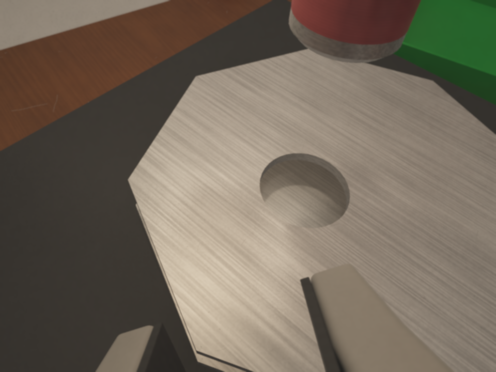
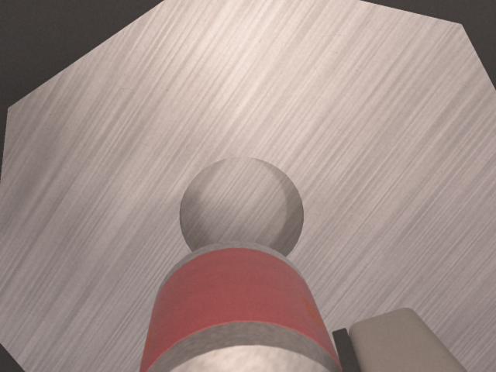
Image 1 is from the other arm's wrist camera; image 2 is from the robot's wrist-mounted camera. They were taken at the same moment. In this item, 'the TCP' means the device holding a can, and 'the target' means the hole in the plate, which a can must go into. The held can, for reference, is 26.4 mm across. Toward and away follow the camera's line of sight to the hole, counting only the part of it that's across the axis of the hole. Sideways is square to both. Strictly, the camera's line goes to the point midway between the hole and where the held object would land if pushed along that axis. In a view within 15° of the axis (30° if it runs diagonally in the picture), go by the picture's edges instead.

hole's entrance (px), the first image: (304, 187)
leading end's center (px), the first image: (343, 35)
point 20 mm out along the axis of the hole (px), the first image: (317, 153)
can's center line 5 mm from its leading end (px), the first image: (349, 14)
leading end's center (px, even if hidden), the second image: (233, 310)
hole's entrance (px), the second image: (241, 217)
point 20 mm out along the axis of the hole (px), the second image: (241, 243)
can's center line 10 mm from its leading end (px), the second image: (236, 341)
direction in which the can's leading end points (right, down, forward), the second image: [-0.08, -0.24, 0.97]
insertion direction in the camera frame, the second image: [-0.02, -0.26, 0.96]
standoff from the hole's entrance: 63.6 mm
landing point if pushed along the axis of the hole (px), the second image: (236, 201)
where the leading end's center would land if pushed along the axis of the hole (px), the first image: (292, 189)

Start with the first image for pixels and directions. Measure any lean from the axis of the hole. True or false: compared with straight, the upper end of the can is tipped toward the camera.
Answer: False

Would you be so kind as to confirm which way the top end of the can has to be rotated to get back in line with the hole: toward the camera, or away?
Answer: Toward

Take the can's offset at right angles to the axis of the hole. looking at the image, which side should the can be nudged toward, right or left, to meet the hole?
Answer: right

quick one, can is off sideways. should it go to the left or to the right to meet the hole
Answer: to the right

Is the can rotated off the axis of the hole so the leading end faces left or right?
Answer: right

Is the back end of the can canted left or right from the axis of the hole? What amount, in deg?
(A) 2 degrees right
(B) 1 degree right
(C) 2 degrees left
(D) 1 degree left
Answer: C

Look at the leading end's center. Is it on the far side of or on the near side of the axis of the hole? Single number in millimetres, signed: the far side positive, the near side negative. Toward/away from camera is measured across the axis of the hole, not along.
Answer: -2.7

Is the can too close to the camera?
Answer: Yes.
